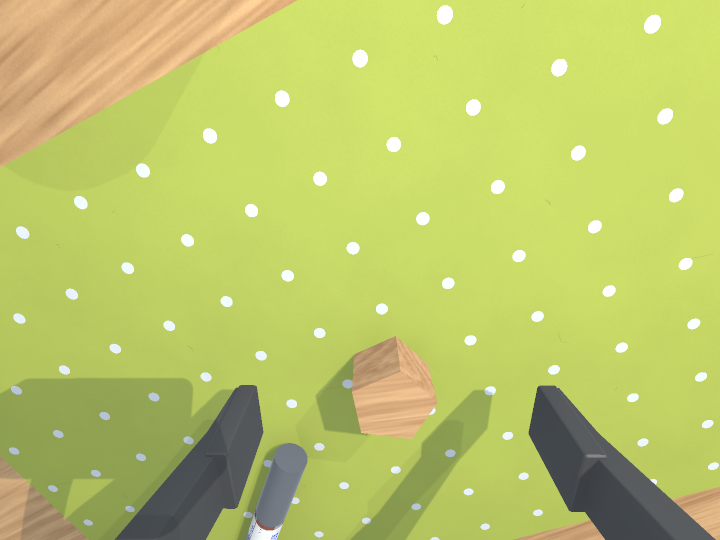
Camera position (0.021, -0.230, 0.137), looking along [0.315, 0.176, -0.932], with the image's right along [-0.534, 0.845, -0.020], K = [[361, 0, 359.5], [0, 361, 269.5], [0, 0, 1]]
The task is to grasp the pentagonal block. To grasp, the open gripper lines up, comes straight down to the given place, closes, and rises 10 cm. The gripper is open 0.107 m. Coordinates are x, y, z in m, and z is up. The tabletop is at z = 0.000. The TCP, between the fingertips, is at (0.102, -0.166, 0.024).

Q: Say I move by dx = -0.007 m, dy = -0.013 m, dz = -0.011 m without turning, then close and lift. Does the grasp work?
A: Yes
